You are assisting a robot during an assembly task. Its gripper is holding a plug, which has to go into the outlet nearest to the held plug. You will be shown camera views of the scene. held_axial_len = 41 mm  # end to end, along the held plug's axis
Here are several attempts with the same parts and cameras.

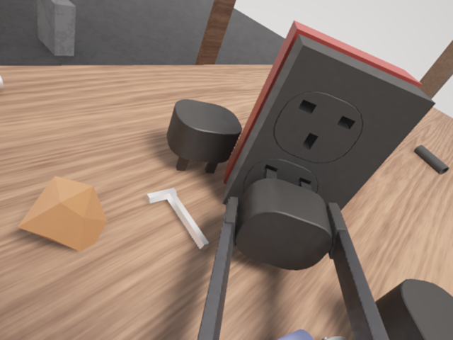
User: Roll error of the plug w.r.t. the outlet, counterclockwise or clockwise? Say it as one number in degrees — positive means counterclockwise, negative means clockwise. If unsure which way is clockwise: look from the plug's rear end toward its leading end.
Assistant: 0
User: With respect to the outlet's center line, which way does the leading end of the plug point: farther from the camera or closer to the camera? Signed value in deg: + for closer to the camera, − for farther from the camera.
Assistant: 0
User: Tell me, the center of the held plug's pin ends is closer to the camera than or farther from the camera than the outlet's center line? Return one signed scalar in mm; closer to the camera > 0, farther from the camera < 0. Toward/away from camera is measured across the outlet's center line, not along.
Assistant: -0.1
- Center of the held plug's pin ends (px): [279, 190]
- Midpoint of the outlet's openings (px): [279, 187]

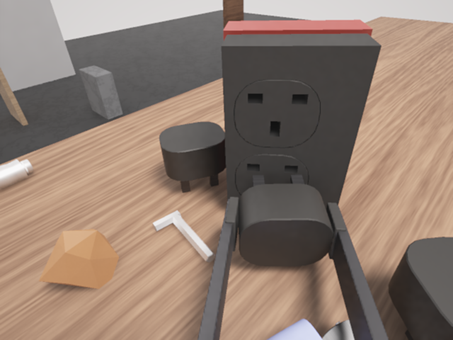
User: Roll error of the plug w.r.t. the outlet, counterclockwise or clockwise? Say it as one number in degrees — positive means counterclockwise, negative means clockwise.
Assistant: 0
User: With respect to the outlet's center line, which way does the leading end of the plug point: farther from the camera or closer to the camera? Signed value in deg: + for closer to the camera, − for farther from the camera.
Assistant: 2
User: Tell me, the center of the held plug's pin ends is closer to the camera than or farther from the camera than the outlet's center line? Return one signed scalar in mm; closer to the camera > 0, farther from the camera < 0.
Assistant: -3.8
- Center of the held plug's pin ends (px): [275, 189]
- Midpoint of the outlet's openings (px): [271, 181]

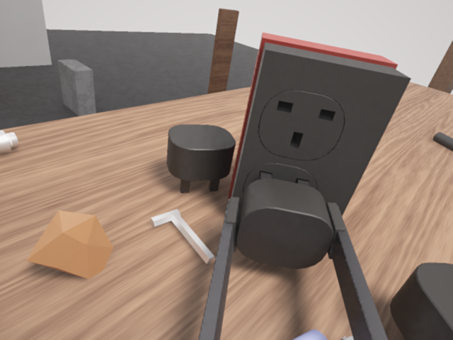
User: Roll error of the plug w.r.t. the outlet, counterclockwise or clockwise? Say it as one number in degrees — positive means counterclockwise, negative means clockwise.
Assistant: 0
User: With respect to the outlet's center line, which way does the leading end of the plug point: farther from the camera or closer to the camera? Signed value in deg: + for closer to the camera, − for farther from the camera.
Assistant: 0
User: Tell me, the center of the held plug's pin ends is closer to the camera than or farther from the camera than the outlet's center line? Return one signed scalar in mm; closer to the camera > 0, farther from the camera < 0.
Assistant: 0.3
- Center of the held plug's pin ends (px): [279, 191]
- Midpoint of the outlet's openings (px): [279, 191]

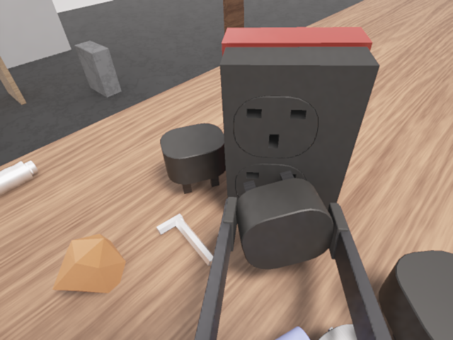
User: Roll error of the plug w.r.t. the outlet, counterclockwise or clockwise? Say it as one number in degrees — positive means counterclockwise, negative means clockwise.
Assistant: 12
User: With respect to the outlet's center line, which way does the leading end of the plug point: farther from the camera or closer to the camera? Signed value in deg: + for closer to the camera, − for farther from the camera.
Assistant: -7
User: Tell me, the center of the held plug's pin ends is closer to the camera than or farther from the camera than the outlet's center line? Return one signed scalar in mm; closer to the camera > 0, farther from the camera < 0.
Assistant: 2.2
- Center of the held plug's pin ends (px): [269, 190]
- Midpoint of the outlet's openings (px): [269, 187]

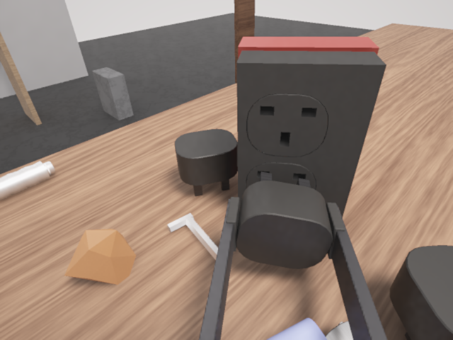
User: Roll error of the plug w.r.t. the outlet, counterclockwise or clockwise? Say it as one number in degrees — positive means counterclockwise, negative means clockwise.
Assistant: -9
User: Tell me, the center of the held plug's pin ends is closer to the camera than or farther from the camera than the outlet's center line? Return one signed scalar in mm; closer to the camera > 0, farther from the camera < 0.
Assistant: 5.3
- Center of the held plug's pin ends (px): [280, 190]
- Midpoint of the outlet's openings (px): [280, 187]
